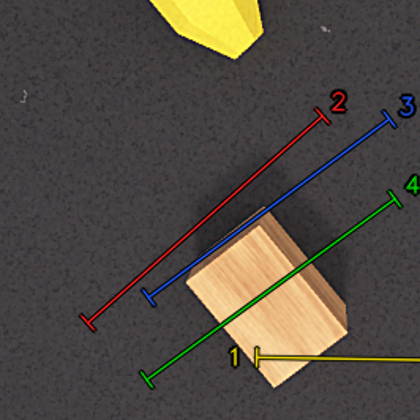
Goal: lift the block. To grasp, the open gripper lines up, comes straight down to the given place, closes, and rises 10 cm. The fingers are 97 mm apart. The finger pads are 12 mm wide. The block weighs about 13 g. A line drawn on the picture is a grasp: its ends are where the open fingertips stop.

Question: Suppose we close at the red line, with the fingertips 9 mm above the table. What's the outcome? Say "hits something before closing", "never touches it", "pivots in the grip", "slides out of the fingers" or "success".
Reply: never touches it
